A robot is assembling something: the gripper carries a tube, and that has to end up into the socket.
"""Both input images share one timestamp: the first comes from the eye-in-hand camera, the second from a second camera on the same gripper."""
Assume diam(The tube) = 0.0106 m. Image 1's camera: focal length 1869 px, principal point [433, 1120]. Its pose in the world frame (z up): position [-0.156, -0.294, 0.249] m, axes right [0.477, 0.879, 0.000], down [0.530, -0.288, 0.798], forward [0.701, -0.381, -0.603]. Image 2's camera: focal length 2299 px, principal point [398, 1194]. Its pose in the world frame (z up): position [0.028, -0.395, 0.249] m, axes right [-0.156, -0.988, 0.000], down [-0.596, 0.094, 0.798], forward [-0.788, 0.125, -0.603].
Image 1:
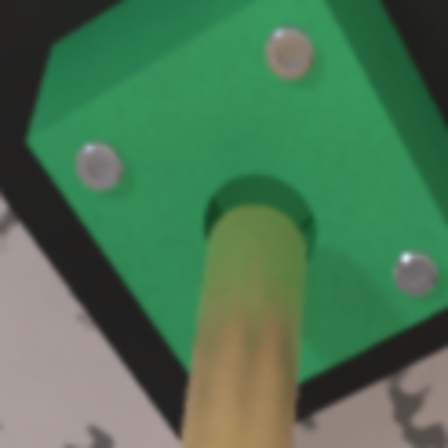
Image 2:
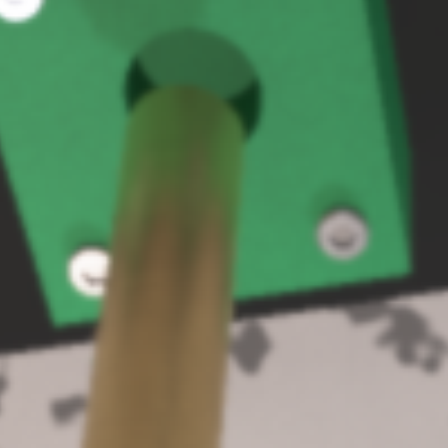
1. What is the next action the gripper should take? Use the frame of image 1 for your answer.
Move the tube 0.8 mm away from the camera. Then push it straight in.
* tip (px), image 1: [257, 253]
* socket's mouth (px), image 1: [260, 230]
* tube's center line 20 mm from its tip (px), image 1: [246, 356]
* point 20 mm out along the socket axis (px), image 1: [249, 329]
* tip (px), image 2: [185, 143]
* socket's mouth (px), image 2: [193, 97]
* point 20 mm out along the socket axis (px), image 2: [180, 218]
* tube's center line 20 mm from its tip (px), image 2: [171, 269]
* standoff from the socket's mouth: 6.5 mm
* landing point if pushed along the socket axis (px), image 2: [189, 105]
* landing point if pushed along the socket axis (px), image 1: [260, 222]

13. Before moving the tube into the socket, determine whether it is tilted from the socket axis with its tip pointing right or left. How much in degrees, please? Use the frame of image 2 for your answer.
0.1° right
